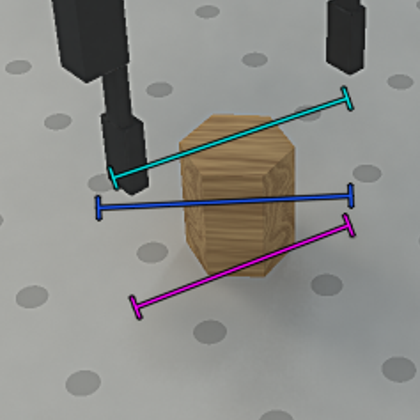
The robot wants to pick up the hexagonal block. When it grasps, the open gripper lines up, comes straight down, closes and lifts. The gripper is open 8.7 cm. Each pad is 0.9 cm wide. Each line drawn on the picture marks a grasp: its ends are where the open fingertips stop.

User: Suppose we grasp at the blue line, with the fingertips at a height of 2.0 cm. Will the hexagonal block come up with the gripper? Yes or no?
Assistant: Yes
